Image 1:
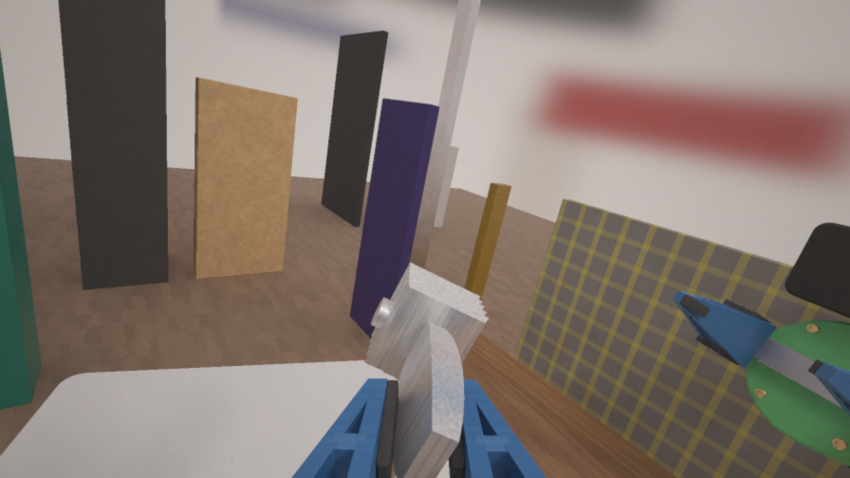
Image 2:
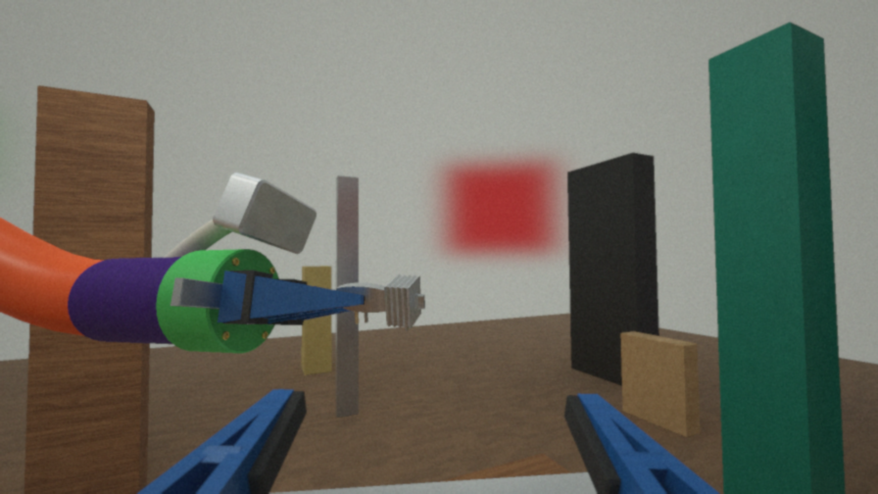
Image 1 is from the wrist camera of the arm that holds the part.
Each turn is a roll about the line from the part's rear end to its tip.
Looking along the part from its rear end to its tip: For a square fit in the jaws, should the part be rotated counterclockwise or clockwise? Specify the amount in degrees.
26.4° counterclockwise
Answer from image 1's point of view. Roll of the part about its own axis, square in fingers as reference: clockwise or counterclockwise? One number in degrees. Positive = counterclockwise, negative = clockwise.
-26.4
